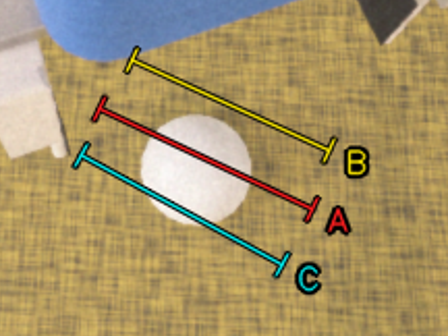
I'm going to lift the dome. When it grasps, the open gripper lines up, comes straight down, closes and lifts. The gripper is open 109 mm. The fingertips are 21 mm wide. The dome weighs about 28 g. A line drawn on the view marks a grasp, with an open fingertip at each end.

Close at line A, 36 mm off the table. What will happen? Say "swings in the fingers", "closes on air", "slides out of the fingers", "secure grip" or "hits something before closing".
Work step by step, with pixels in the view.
Open fingertips: (99, 108) and (312, 209)
Way in: clear.
Between the pads: nothing. They close 7 mm short of it.
Answer: closes on air
